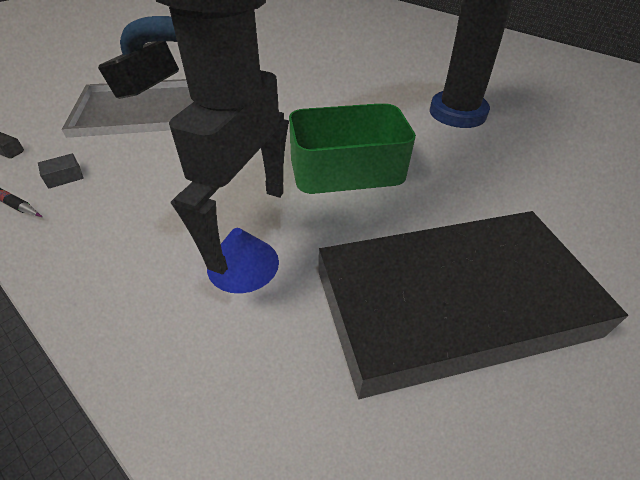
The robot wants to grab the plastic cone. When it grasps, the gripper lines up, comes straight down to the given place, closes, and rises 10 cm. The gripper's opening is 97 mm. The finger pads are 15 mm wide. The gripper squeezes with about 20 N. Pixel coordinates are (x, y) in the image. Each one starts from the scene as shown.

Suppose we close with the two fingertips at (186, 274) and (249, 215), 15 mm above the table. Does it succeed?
No.

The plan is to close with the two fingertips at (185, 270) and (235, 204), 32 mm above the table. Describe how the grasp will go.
The fingers miss it, and close on air.
